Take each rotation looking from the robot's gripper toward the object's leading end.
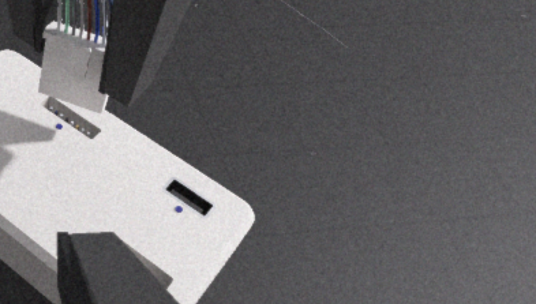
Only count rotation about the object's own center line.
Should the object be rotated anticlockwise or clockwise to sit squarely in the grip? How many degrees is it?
19° clockwise
